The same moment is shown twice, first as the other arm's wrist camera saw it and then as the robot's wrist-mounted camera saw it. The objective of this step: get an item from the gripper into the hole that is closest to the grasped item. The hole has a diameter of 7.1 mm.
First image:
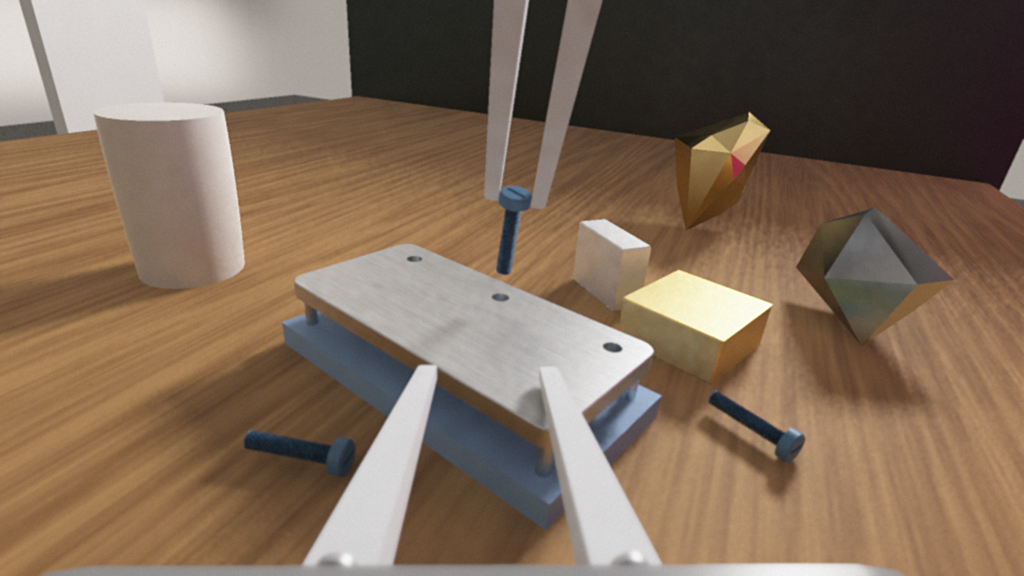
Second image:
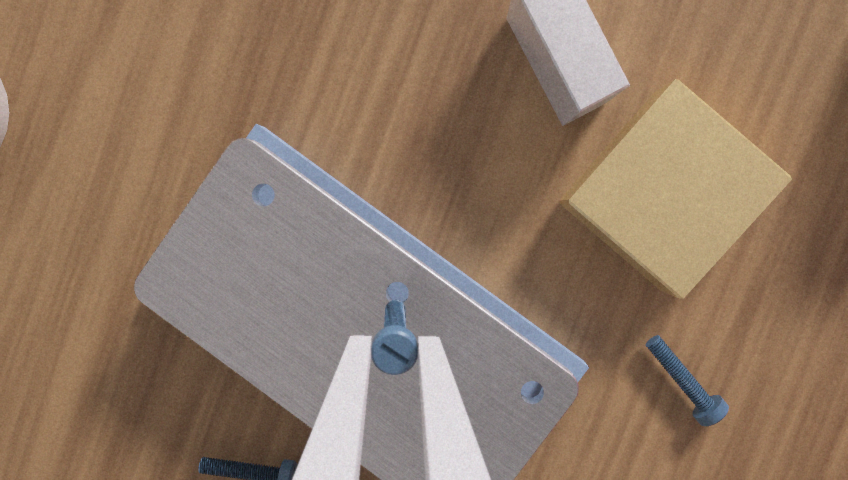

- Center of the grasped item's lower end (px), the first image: (503, 271)
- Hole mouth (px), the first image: (500, 297)
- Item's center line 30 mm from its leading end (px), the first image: (514, 200)
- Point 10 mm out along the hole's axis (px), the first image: (501, 274)
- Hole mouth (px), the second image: (397, 293)
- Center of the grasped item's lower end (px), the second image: (395, 309)
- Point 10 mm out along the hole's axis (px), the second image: (393, 297)
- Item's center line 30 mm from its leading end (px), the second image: (394, 348)
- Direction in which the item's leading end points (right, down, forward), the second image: [-0.04, -0.22, 0.97]
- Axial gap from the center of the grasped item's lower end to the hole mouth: 13 mm
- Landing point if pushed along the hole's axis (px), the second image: (399, 302)
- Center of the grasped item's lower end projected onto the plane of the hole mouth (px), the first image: (501, 300)

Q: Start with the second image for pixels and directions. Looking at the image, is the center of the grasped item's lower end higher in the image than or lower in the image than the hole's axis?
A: Lower

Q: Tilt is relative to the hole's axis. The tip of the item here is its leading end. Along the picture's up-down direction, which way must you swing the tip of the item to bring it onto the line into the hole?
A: Downward

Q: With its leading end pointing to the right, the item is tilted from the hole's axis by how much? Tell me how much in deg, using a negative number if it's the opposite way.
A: -5

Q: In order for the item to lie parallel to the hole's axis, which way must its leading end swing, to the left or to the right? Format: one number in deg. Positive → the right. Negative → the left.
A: +5

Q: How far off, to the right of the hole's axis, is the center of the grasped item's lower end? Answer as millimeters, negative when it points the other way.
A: +1

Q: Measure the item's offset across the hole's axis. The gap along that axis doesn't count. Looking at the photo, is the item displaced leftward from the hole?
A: No
